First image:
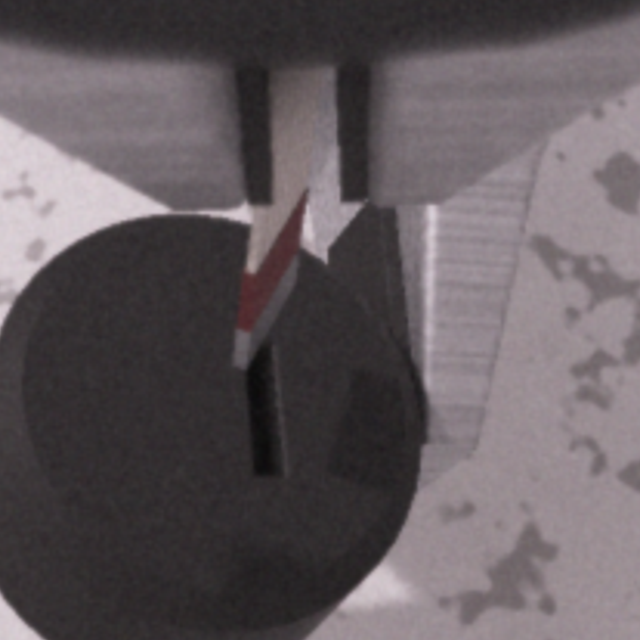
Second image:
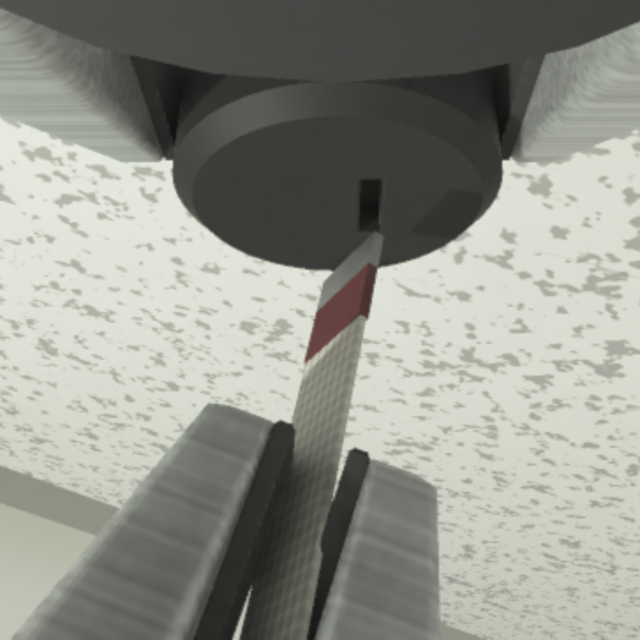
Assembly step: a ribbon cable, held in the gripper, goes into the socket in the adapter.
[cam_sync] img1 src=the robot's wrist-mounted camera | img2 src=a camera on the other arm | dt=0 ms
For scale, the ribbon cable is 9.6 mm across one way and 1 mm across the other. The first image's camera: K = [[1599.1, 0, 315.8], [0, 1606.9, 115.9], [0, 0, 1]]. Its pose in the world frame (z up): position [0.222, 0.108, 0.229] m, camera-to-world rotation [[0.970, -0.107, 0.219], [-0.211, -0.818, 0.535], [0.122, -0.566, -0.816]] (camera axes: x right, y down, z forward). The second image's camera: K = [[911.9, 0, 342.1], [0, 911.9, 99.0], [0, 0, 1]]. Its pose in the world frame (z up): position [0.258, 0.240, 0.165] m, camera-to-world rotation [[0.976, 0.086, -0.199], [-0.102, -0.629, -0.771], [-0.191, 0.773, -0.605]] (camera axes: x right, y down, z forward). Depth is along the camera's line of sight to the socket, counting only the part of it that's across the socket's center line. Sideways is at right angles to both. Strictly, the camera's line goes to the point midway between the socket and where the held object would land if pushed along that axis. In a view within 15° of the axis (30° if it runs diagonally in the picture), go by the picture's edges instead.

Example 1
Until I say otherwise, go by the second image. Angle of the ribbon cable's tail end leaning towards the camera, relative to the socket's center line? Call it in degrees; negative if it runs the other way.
15
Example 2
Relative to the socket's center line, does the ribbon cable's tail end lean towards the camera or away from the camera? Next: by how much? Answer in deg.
15 degrees towards
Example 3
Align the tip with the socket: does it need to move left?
no
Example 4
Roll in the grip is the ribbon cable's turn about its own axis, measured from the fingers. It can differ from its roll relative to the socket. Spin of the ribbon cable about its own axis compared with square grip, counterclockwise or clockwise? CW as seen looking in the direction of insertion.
clockwise
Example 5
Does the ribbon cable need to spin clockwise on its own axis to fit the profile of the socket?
no
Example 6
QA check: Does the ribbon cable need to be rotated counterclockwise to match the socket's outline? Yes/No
Yes
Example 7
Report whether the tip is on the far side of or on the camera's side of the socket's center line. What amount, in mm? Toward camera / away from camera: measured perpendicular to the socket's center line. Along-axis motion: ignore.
3.3 mm to the camera's side
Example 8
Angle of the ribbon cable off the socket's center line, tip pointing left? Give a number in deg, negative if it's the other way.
-10
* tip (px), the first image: [264, 323]
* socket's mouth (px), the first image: [264, 408]
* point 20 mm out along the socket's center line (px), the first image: [348, 284]
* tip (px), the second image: [352, 259]
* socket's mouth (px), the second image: [370, 208]
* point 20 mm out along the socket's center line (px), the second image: [375, 393]
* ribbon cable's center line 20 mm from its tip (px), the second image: [313, 441]
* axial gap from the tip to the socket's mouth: 7.8 mm
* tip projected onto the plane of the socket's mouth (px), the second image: [351, 192]
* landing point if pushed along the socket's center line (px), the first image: [236, 369]
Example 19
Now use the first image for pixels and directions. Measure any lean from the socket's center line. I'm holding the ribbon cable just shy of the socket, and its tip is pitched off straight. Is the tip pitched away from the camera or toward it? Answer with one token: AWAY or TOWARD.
TOWARD
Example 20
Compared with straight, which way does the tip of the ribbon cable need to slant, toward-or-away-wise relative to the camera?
Away from the camera
